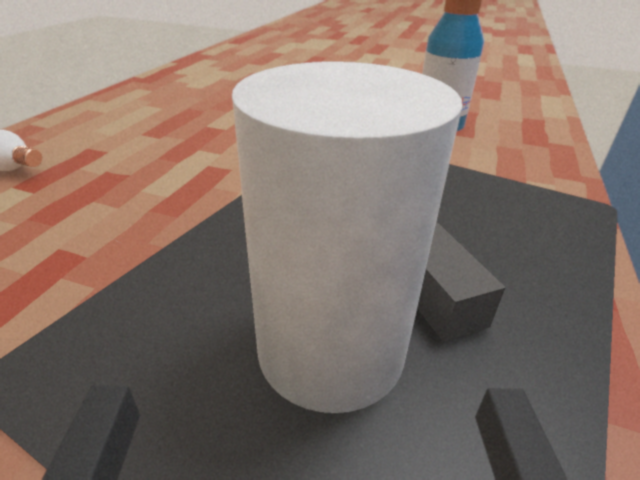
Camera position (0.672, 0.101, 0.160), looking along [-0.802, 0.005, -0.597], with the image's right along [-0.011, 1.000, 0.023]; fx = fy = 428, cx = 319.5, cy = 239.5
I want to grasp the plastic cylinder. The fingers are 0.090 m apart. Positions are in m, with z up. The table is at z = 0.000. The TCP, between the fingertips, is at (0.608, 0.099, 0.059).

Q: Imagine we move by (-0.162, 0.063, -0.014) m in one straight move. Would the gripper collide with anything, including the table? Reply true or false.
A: true

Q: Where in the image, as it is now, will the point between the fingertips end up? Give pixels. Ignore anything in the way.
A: (425, 169)

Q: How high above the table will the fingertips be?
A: 0.045 m
